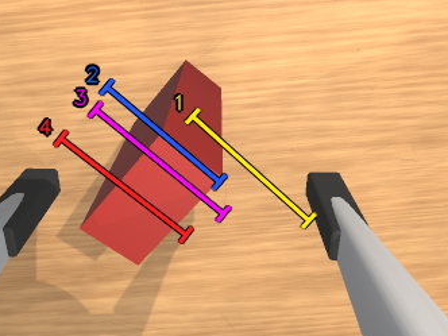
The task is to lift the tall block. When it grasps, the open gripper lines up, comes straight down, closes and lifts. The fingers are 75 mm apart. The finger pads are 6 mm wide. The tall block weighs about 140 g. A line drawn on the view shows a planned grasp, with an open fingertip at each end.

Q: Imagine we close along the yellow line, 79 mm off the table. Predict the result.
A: A finger hits the tall block on the way in.
